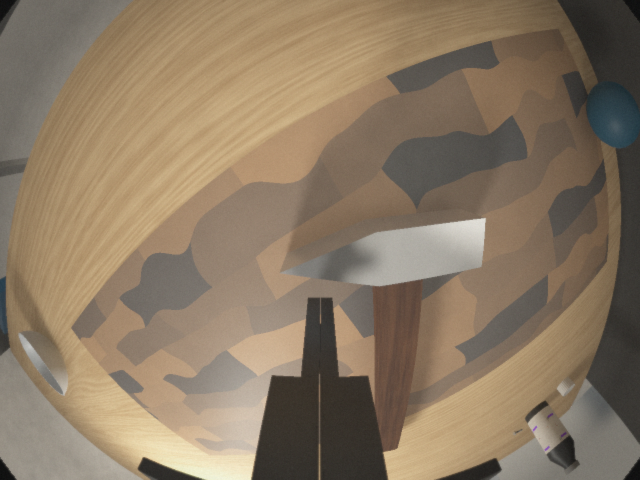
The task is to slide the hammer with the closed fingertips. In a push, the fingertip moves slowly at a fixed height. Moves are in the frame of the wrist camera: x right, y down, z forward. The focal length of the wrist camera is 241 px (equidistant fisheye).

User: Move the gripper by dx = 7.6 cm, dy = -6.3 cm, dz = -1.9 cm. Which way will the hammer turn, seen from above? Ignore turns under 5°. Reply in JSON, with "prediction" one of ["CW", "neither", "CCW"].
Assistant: {"prediction": "CW"}
